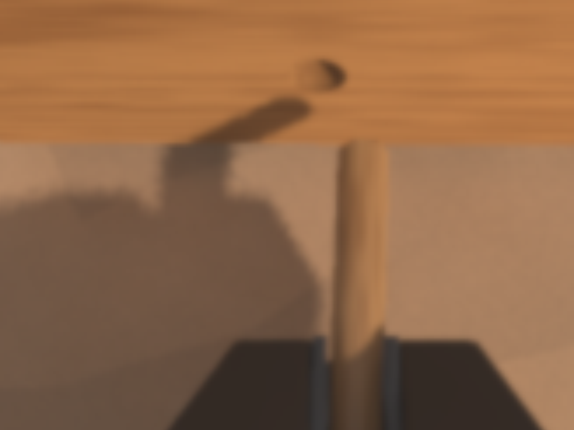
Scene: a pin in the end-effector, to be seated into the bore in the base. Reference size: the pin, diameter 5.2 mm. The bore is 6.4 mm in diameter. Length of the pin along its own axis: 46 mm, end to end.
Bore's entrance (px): x=316, y=75
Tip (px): x=363, y=152
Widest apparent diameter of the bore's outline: 61 px
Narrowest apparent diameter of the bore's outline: 32 px
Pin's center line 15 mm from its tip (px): x=359, y=282
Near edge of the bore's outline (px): x=316, y=59
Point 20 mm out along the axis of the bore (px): x=310, y=247
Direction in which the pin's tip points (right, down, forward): [0.03, -0.87, 0.49]
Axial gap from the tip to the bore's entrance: 10 mm
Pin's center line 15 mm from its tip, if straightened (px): x=360, y=286
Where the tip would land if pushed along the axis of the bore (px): x=365, y=71

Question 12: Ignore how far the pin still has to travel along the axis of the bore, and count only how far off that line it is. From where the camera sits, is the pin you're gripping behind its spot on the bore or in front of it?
In front

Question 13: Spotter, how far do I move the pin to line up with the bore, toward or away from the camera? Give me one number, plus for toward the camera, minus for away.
-1 mm

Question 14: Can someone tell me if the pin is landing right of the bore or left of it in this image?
It's landing right of it.

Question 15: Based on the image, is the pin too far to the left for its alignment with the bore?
No

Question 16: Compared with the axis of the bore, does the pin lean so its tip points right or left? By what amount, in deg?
0°

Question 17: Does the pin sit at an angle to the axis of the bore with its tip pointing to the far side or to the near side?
Far side

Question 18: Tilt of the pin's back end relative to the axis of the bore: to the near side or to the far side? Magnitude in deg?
3° to the near side
